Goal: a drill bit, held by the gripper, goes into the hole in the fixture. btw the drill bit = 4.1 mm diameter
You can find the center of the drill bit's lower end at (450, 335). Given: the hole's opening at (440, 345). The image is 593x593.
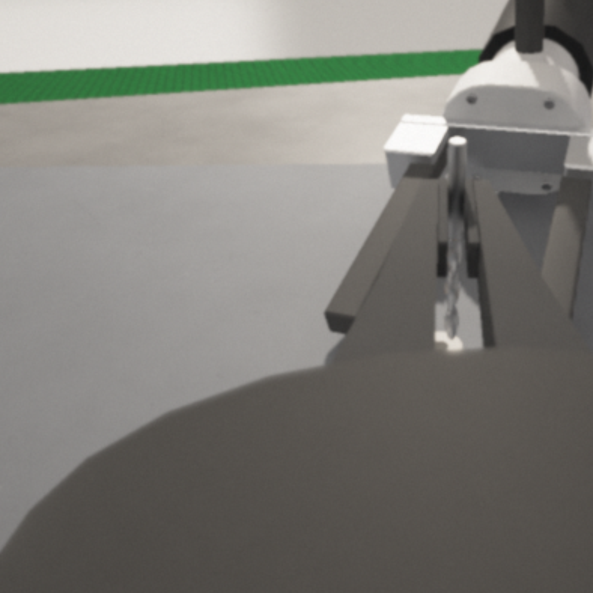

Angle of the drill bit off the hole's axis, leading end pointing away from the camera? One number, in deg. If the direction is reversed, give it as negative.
0.0
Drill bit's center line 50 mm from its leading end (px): (457, 153)
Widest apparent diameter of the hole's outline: 17 px
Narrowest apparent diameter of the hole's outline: 11 px
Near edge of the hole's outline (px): (439, 351)
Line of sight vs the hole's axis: 50.3°
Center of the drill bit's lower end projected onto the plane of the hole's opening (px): (450, 344)
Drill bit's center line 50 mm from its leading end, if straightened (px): (457, 153)
